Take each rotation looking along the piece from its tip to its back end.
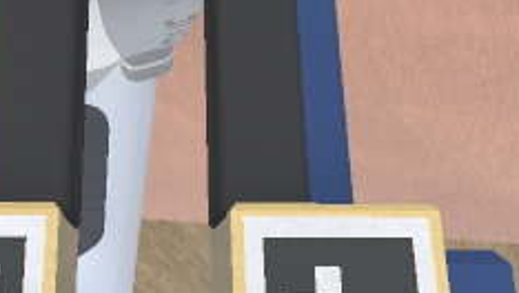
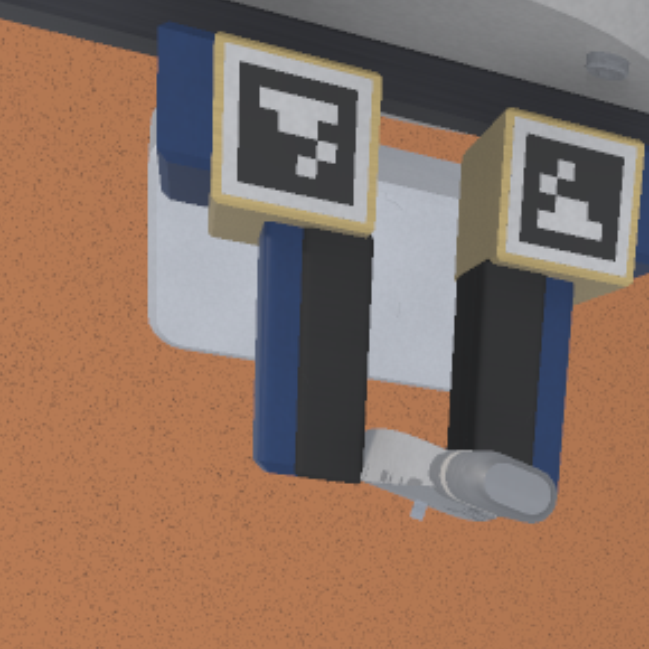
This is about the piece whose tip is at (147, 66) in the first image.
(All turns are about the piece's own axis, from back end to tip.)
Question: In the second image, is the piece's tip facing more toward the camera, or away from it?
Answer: toward
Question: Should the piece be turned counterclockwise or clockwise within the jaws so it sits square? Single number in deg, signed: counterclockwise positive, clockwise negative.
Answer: 15
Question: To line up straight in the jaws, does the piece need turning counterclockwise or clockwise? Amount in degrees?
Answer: counterclockwise, 15 deg
